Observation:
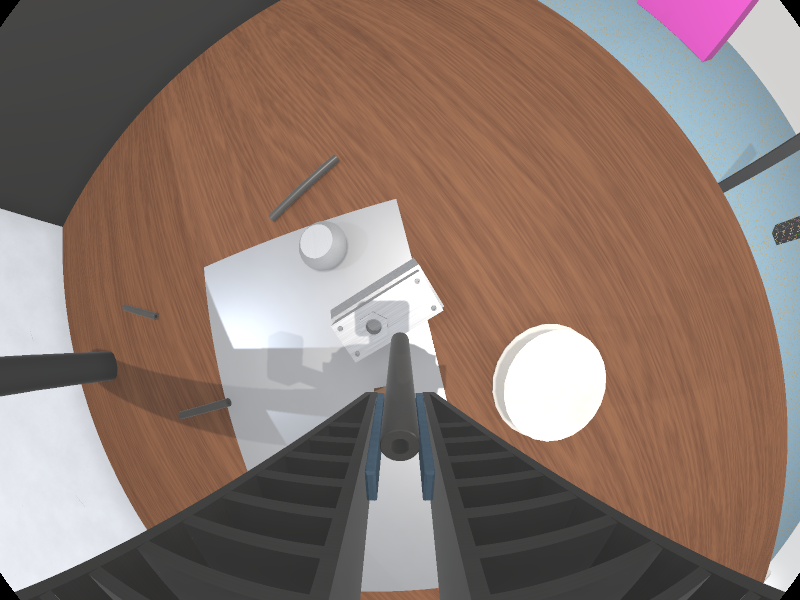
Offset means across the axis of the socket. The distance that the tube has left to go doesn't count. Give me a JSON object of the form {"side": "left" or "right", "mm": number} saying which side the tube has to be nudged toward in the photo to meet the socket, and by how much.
{"side": "left", "mm": 18.5}

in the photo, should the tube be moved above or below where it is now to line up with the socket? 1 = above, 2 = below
2

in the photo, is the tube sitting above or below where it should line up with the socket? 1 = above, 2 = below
1

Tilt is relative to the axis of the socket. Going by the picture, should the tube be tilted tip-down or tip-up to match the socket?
tip-up

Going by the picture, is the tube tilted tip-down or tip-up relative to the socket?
tip-down

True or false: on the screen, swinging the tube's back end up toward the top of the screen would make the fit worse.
True
